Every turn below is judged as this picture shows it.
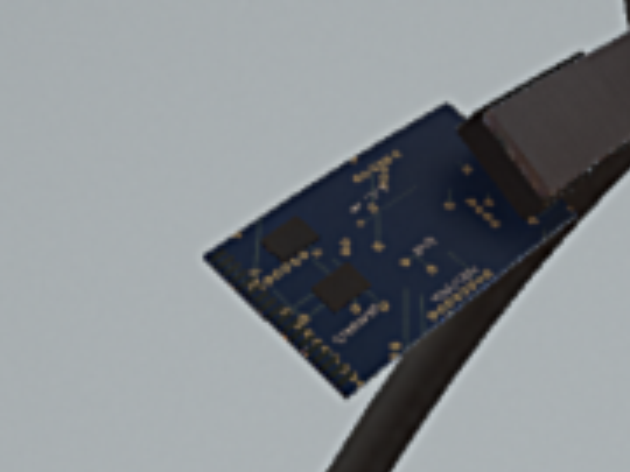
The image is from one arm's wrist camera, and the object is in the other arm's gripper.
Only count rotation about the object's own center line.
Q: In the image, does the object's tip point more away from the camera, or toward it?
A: toward

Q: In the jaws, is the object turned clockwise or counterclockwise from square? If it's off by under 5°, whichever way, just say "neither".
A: counterclockwise
